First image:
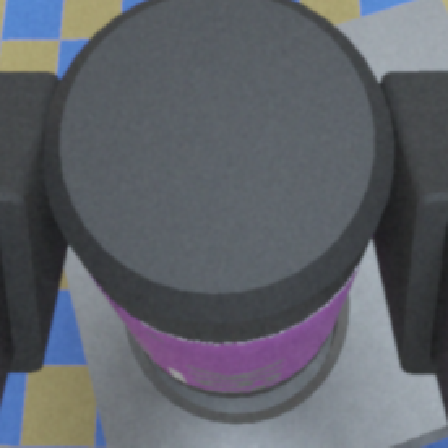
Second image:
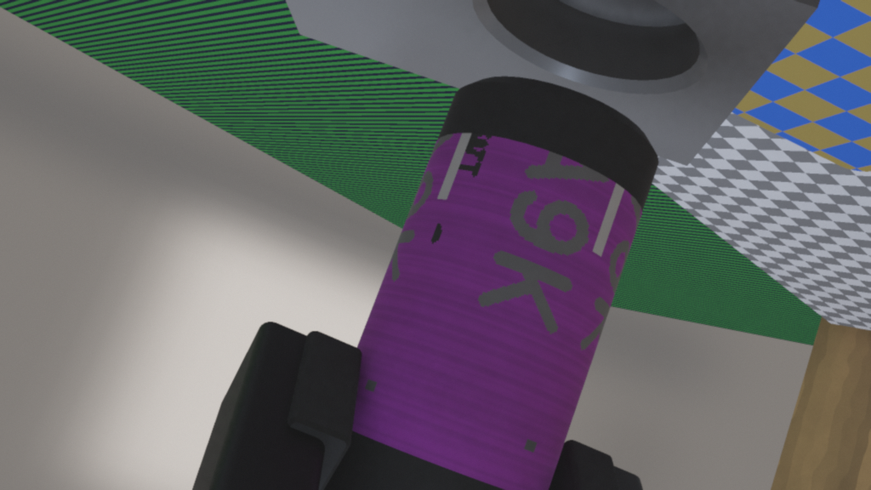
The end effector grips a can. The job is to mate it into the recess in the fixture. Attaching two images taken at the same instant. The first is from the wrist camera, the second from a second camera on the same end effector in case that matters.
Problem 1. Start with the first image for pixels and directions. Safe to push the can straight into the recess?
Yes. It's lined up and straight, so guide it straight in.
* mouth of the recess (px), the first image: (235, 297)
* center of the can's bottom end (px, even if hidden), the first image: (231, 282)
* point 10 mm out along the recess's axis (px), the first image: (234, 285)
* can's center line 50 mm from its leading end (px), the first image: (221, 185)
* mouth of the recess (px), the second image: (586, 36)
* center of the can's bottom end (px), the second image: (558, 121)
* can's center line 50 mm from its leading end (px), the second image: (444, 436)
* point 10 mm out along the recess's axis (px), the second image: (565, 93)
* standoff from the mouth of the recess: 14.8 mm
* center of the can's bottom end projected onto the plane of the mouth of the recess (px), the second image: (589, 35)
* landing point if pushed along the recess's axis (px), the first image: (233, 301)
